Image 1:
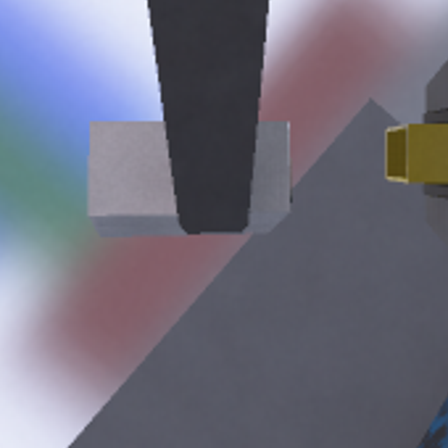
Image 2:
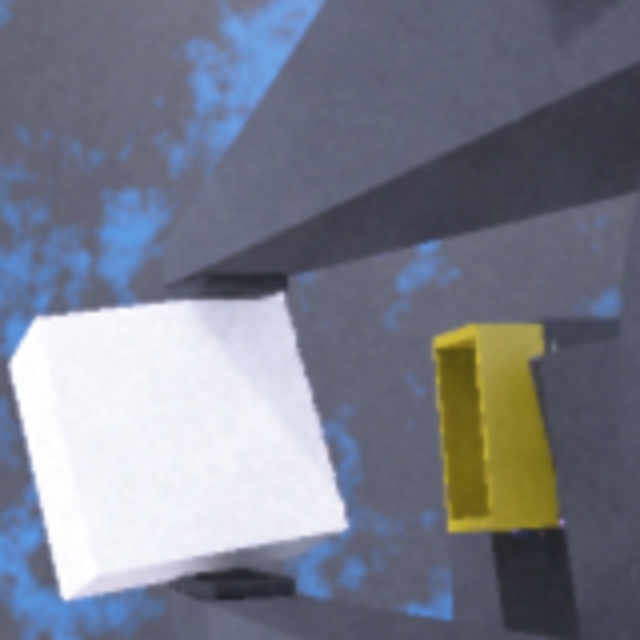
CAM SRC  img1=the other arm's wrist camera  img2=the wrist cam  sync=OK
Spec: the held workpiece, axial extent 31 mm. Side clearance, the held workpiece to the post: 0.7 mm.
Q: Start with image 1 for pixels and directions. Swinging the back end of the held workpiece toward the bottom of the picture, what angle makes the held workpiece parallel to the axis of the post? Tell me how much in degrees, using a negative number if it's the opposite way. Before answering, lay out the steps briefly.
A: Leading end at [278, 182]
30 mm back along its center line: [100, 184]
If it were straight, that would be at [103, 182]
The difference has a component of 1.1 px toward the bottom of the picture
At about 5.9 px/mm, that's 1.1 / 5.9 = 0.2 mm
Its back end leans asin(0.2 / 30) = 0° that way
Answer: 0

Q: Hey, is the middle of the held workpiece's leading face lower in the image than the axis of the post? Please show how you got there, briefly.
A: Leading end at [278, 182], post at [396, 153]
Gap along the axis ≈ 20.6 mm
Pushed straight on, it lands at [395, 181]
Its miss has a component of 28.1 px toward the bottom of the picture
Scale that way ≈ 5.68 px/mm
Offset = 28.1 / 5.68 = 4.9 mm
Answer: yes

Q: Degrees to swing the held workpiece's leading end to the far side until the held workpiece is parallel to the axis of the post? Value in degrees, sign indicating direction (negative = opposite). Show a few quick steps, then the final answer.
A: If it were straight, the held workpiece would be seen about 89° from end-on
It's seen about 82° from end-on
Its back end leans 89 - 82 = 7° to the near side, so its leading end points to the far side
Answer: -7

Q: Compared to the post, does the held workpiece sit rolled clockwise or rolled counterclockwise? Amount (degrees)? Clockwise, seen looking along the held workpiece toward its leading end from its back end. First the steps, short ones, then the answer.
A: Across its leading end, its midline runs from [276, 141] to [279, 223]
Matched to the post, that would run from [278, 140] to [278, 223]
So it's rolled about 11° counterclockwise
Answer: counterclockwise, 11 degrees

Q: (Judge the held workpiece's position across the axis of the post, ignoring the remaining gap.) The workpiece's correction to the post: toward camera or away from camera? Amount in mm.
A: Toward camera, 1.7 mm.

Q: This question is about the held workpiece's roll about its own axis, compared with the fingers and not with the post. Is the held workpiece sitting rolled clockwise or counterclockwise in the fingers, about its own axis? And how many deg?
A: counterclockwise, 17 degrees

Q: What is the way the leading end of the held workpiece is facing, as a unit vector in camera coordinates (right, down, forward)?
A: [0.98, 0.00, 0.21]

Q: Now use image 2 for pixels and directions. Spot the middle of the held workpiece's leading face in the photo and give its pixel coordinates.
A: [291, 424]

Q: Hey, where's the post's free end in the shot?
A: [462, 429]

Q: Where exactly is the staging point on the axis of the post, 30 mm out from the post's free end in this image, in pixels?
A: [237, 434]

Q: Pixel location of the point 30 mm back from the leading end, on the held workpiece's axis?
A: [57, 461]

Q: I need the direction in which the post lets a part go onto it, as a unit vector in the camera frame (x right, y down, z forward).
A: [0.96, -0.02, 0.29]

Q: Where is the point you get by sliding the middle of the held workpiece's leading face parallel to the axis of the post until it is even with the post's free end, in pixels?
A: [439, 421]

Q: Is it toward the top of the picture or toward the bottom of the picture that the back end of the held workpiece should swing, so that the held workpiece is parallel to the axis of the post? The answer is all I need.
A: up

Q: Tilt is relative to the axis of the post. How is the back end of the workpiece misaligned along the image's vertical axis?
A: Tilted down
